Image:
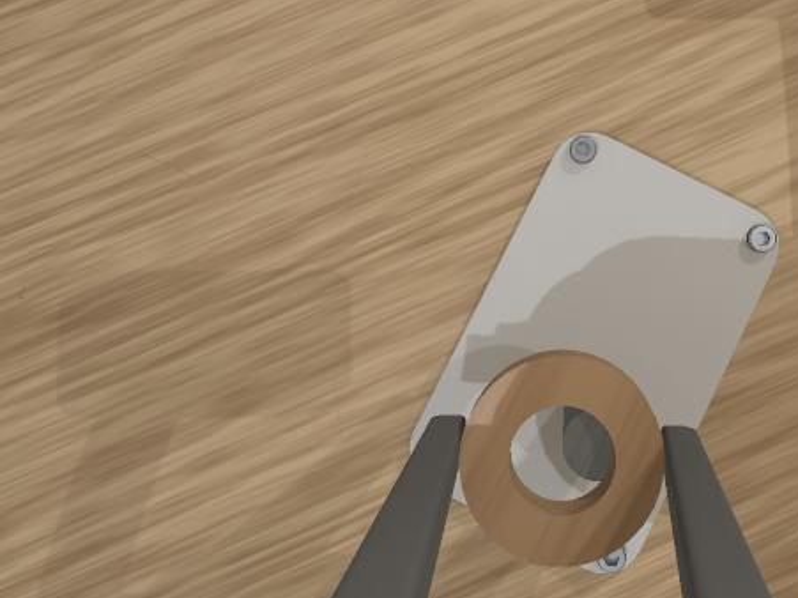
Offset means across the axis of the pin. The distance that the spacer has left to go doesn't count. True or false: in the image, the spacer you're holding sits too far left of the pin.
True
